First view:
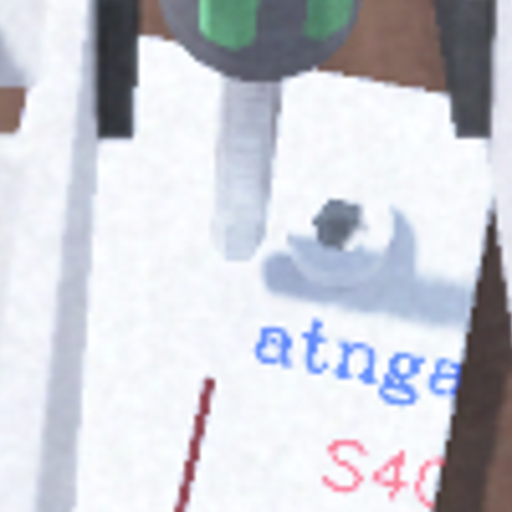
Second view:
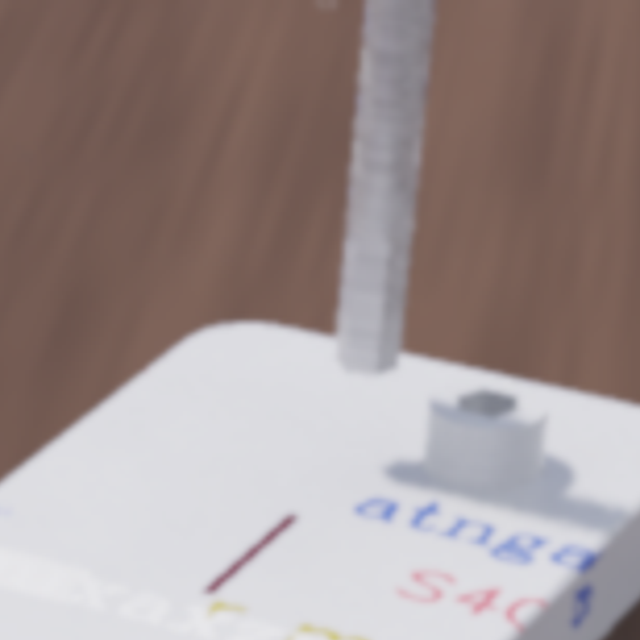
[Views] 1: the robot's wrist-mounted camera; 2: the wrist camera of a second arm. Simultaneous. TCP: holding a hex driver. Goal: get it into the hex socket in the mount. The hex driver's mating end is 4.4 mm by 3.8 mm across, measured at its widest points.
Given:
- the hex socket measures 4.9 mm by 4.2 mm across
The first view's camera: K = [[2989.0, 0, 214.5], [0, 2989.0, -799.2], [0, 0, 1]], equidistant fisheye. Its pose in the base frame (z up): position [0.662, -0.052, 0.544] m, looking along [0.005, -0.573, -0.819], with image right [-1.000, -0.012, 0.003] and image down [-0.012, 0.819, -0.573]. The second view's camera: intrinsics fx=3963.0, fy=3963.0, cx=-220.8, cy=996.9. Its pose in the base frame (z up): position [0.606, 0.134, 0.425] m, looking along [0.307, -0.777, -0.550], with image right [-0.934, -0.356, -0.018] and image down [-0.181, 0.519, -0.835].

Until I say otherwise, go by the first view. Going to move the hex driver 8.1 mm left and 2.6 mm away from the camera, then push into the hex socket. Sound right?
Not yet. That move goes the wrong way. Tilt the hex driver's rear end 2 degrees towards the camera, pivoting on its leading end. Turn it 12 degrees clockwise, as seen from its rear end. Shift the hex driver 8.1 mm right and 2.6 mm away from the camera. Then push it straight in.

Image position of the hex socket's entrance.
(340, 225)

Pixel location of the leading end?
(237, 238)

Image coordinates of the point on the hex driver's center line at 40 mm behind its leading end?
(253, 63)

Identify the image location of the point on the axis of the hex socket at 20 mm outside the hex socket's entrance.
(351, 155)

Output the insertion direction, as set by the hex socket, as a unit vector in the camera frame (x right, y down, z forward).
[0.00, 0.57, 0.82]

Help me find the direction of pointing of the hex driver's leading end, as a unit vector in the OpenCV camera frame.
[-0.02, 0.61, 0.80]

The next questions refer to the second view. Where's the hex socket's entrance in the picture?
(488, 402)

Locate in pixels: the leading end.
(366, 366)

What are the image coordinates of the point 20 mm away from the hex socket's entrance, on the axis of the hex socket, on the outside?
(512, 126)

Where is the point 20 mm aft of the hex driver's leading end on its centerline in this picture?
(393, 84)

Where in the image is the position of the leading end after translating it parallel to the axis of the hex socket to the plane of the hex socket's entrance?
(364, 397)

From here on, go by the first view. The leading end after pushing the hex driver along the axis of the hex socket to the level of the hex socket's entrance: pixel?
(237, 245)

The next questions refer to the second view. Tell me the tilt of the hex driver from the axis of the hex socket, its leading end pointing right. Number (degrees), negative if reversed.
-1

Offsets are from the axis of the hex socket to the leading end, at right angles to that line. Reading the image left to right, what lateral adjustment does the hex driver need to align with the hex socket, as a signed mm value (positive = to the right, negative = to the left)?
+8.5 mm

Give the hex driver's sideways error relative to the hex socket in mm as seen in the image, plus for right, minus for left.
-8.5 mm
